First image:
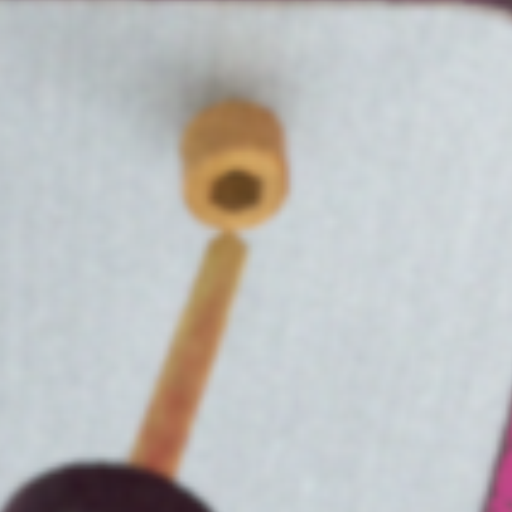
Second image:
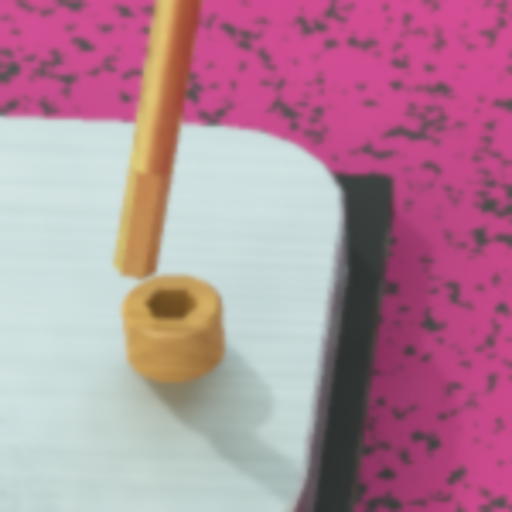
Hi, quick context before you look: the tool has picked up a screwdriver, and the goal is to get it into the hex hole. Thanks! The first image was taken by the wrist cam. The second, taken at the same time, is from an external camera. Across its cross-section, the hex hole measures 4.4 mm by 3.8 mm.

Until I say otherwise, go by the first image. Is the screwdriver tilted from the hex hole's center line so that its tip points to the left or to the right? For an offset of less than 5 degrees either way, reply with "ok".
Right
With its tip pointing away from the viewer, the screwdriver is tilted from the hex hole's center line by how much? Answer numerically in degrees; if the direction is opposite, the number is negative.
13
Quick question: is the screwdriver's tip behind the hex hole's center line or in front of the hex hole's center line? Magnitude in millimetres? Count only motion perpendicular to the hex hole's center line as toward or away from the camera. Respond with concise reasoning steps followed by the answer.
The first image: tip at (228, 249), hex hole at (236, 192)
The second image: tip at (134, 271), hex hole at (171, 302)
Let g be the gap along the axis, d the offset away from the first image's camera, and s the offset to the right in the first image
s ≈ -0.9 mm
In the first image it looks 4.1 mm out along the axis: 0.65 g + 0.76 d = 4.1
In the second image it looks -2.8 mm across the axis (right is positive): -1.0 d - 0.02 s = -2.8
Solving: g = 3.0 mm, d = 2.8 mm
Answer: 2.8 mm behind
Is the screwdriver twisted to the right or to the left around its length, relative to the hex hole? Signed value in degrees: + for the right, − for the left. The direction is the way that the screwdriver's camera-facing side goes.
0
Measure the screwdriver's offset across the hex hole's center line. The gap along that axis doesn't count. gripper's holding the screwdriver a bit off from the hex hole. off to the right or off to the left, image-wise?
to the left
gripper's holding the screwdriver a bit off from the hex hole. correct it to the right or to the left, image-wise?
to the right
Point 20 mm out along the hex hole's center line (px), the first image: (251, 381)
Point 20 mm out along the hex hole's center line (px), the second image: (154, 115)
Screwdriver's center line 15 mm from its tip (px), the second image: (160, 111)
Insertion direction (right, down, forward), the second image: [-0.11, 0.74, 0.67]
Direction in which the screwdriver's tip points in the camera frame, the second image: [-0.26, 0.86, 0.43]
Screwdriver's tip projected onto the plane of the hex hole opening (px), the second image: (136, 297)
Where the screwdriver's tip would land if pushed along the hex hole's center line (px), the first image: (226, 223)
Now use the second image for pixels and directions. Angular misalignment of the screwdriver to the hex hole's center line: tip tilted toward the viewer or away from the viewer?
Toward
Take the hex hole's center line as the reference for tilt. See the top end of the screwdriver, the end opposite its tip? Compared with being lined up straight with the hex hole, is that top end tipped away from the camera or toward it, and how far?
Away from the camera, 12 degrees.
